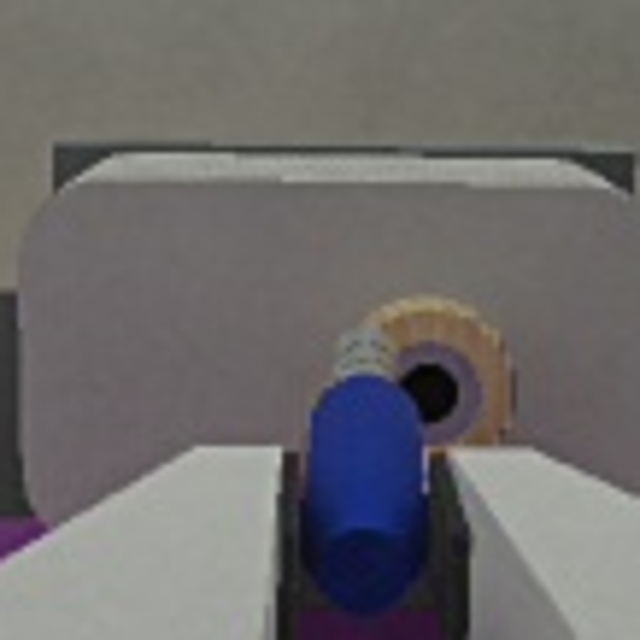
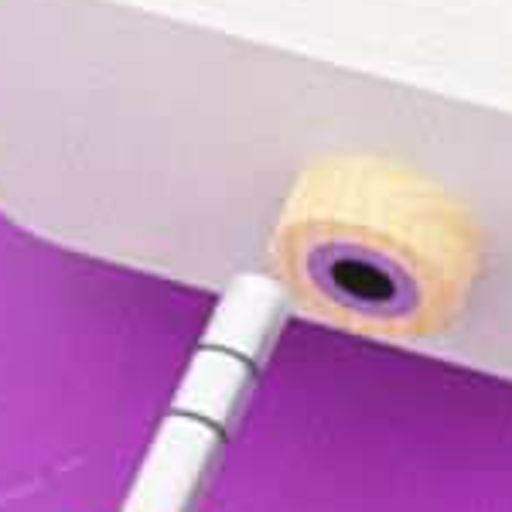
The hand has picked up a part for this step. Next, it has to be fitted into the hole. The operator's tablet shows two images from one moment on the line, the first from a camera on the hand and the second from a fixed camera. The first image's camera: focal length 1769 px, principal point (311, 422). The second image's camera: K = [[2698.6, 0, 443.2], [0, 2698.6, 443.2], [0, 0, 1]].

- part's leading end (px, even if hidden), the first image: (365, 353)
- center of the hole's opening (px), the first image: (427, 394)
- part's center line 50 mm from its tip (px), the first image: (364, 492)
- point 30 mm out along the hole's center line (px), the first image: (444, 461)
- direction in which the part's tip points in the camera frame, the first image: [0.03, -0.26, 0.97]
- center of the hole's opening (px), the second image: (362, 280)
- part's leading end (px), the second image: (264, 287)
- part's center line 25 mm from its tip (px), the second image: (162, 504)
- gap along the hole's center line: 7.7 mm
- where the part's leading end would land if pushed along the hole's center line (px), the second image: (292, 224)
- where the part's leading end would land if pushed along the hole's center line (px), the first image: (364, 340)

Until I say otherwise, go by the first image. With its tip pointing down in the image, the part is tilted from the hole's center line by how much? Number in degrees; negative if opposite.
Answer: -2

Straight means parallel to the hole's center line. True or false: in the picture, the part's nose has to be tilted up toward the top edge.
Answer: False

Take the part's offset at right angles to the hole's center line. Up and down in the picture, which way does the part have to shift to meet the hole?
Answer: Down

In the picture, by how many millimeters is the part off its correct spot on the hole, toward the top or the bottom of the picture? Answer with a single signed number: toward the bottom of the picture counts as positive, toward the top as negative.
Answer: -6.1 mm

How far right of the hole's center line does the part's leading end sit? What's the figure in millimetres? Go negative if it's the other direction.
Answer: -7.1

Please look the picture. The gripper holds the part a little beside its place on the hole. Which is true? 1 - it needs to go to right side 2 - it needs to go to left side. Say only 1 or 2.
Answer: 1

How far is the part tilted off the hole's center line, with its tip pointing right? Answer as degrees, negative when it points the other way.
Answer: 1

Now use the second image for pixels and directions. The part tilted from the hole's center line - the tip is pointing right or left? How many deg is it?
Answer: right, 1°

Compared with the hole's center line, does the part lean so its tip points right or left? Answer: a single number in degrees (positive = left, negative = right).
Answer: -1
